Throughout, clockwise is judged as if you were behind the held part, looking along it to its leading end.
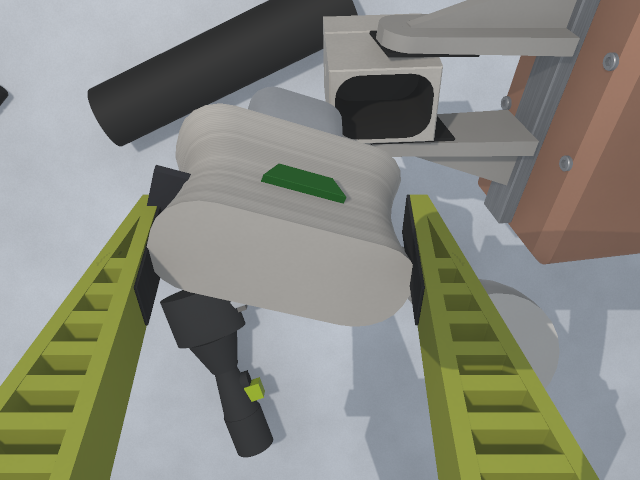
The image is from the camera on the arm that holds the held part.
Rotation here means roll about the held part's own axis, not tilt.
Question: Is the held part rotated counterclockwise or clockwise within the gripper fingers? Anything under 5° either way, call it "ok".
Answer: Clockwise
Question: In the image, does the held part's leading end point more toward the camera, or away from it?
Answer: Away
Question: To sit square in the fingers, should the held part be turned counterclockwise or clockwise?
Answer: Counterclockwise
